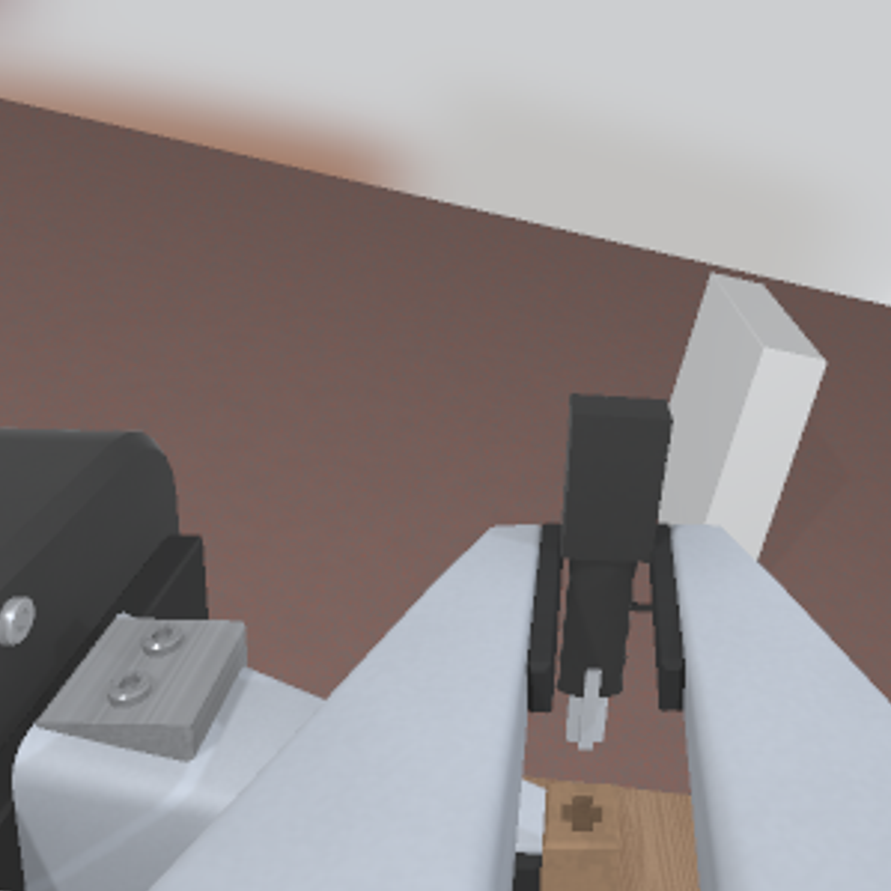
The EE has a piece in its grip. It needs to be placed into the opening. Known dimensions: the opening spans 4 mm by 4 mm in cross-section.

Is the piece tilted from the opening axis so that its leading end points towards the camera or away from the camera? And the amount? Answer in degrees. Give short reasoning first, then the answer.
Leading end at (584, 737)
30 mm back along its center line: (616, 446)
If it were straight, that would be at (591, 453)
The difference has a component of 9.0 px away from the camera
At about 5.46 px/mm, that's 9.0 / 5.46 = 1.6 mm
Its rear end leans asin(1.6 / 30) = 3° that way, so its leading end points towards the camera
Answer: 3° towards
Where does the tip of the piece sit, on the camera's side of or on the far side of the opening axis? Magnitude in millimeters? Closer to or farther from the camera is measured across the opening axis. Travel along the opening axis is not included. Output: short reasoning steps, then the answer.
Leading end at (584, 737), opening at (581, 812)
Gap along the axis ≈ 9.9 mm
Pushed straight in, it lands at (581, 822)
Its miss has a component of 10.1 px towards the camera
Scale that way ≈ 8.81 px/mm
Offset = 10.1 / 8.81 = 1.1 mm
Answer: 1.1 mm to the camera's side
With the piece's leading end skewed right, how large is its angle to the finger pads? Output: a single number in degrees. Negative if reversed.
-6
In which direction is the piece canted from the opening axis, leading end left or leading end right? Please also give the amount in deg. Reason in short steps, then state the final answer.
Leading end at (584, 737)
30 mm back along its center line: (616, 446)
If it were straight, that would be at (591, 453)
The difference has a component of 24.4 px right
At about 11.04 px/mm, that's 24.4 / 11.04 = 2.2 mm
Its rear end leans asin(2.2 / 30) = 4° that way, so its leading end points left
Answer: 4° left
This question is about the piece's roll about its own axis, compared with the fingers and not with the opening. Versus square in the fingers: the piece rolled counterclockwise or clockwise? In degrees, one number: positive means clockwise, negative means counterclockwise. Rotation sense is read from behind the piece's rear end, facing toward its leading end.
-5
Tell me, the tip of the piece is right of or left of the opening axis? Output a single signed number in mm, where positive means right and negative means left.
0.0
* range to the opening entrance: 11.3 cm
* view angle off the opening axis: 44°
